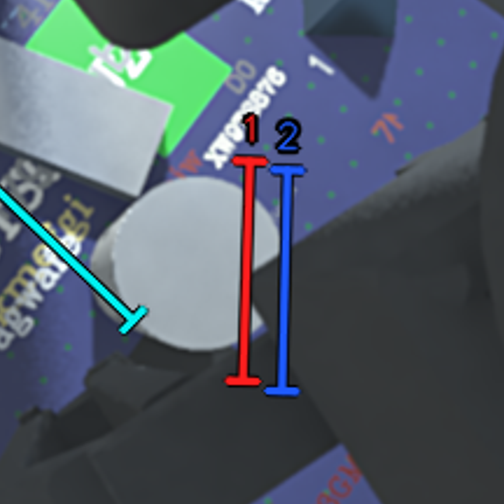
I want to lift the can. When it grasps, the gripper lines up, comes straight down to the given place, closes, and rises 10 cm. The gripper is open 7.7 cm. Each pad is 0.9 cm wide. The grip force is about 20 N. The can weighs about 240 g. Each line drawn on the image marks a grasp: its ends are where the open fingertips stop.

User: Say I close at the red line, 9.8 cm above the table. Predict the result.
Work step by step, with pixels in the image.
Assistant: Open fingertips: (243, 380) and (249, 161)
Way in: clear.
The fingers overlap it by 3.6 cm from their tips.
They meet a corner or a slope.
That's too steep for friction to hold.
Answer: It slips out as the fingers close.
